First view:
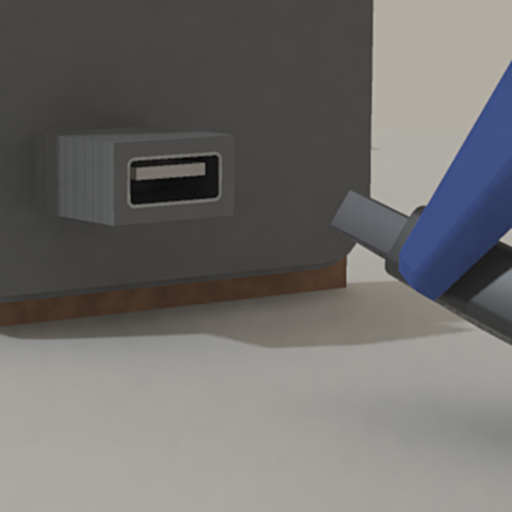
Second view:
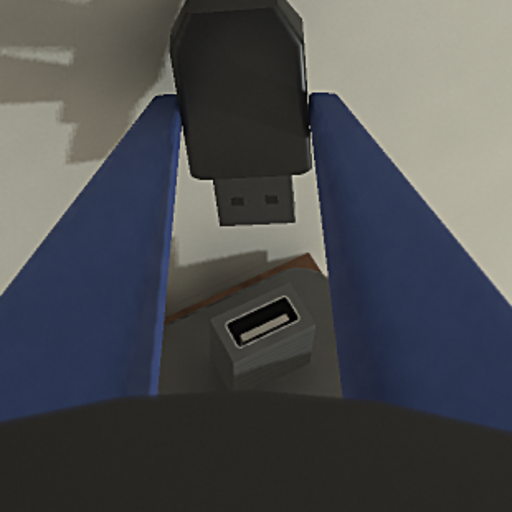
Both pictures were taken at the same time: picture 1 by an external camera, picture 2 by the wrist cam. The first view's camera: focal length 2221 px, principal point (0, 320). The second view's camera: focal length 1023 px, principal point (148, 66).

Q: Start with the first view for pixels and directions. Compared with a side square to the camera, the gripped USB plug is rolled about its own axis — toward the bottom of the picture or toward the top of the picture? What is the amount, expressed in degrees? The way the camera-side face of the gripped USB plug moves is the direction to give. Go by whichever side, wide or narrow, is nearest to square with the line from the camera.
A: up, 3°

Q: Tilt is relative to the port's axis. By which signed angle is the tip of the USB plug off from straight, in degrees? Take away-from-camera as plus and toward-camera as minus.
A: -2°

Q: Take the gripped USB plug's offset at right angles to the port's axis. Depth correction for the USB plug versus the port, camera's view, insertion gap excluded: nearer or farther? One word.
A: nearer

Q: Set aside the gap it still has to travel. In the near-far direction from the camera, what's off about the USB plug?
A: It's too far from the camera.

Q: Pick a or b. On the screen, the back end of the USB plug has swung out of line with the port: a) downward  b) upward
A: a

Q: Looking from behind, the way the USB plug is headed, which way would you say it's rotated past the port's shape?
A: Clockwise.

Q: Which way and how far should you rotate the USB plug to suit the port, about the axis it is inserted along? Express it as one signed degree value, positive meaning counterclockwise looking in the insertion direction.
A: +28°

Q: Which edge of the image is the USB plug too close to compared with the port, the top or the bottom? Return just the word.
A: bottom

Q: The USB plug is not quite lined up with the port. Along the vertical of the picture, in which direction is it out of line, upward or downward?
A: Downward
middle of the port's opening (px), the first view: (174, 179)
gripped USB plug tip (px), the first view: (374, 228)
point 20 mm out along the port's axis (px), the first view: (281, 195)
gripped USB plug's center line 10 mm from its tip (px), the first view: (438, 260)
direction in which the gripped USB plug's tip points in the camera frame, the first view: [-0.50, -0.35, 0.79]
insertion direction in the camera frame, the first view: [-0.51, -0.14, 0.85]
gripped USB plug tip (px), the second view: (257, 215)
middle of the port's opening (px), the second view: (262, 321)
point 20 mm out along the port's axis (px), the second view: (265, 268)
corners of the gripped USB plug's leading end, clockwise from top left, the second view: (220, 206), (294, 203), (295, 224), (219, 227)
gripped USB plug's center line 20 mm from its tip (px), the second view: (246, 122)
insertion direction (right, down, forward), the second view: [0.06, 0.64, 0.77]
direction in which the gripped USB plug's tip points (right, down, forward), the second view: [0.15, 0.78, 0.61]
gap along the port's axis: 34.5 mm
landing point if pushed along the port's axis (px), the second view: (252, 313)
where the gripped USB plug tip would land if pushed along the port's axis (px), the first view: (180, 198)
